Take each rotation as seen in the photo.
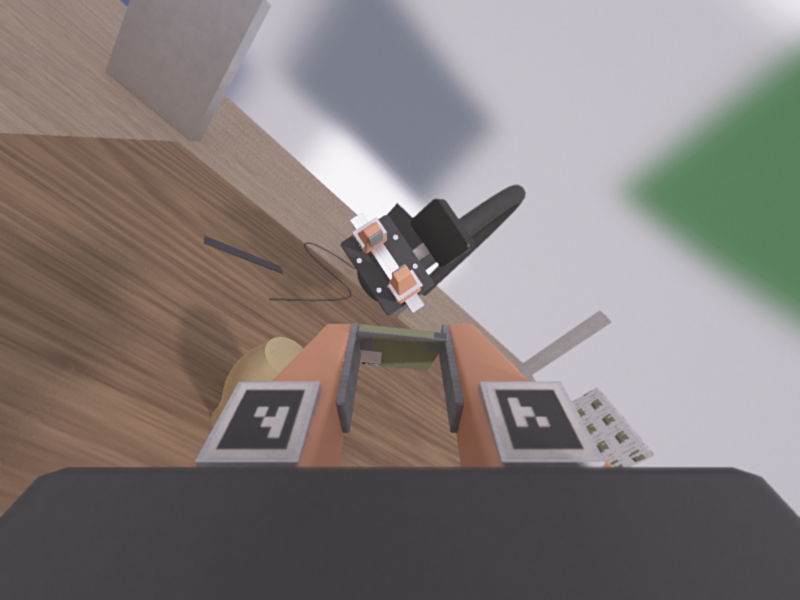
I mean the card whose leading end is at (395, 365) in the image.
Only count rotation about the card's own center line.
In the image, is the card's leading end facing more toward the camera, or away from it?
away
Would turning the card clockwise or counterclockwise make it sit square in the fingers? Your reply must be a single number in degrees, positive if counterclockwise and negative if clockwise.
4
